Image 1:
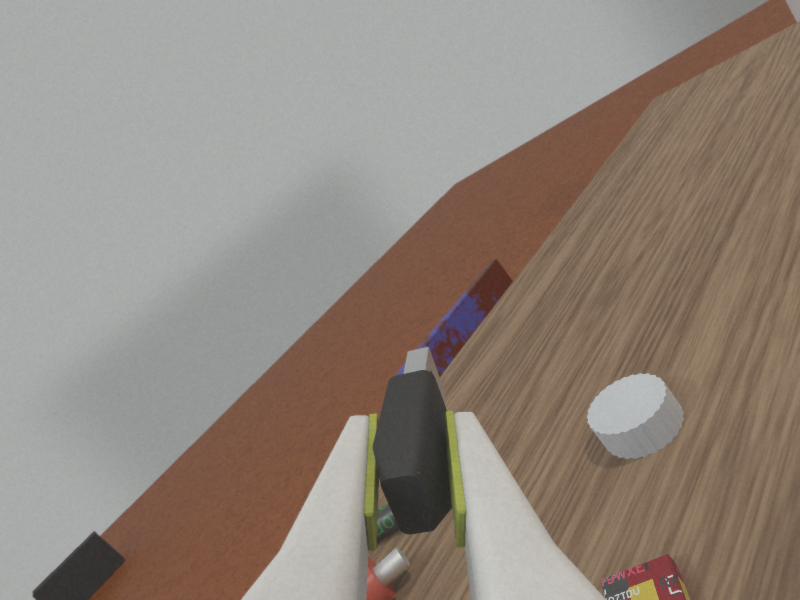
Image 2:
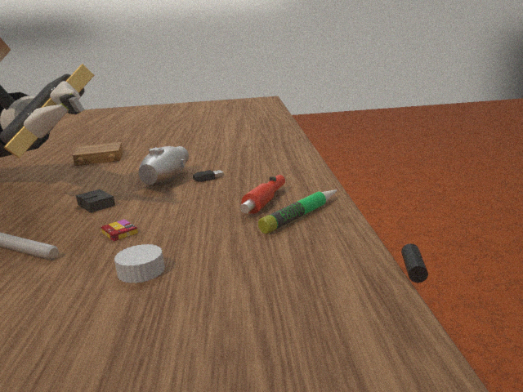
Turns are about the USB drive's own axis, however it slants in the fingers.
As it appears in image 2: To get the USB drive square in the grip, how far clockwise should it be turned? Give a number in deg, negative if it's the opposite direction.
-16.4
